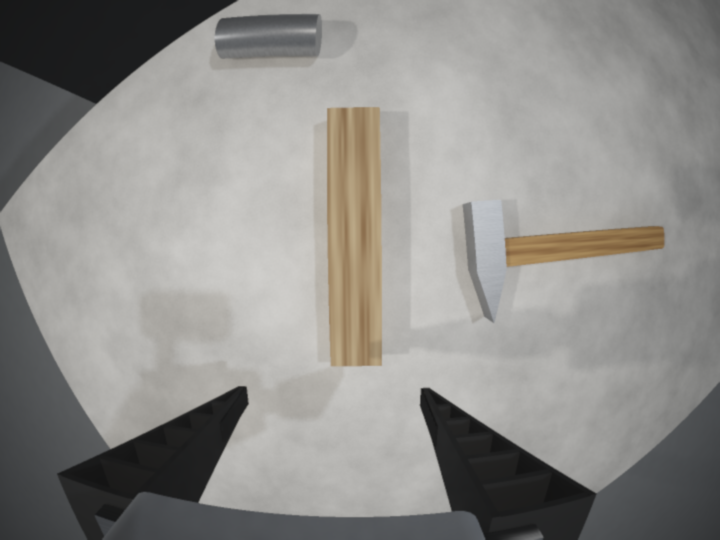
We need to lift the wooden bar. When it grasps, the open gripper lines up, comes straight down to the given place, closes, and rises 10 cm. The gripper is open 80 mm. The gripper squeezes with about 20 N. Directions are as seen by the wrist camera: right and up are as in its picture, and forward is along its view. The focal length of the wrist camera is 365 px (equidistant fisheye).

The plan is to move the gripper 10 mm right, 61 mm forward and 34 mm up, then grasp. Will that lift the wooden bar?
No
